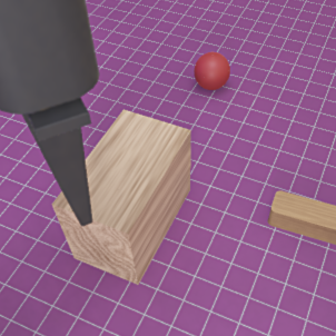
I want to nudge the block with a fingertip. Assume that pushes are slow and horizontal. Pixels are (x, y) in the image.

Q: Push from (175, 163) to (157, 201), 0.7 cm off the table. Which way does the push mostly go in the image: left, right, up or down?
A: down

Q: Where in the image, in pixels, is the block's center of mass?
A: (130, 196)

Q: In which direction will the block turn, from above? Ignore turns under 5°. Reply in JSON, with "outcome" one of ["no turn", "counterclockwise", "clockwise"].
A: {"outcome": "clockwise"}
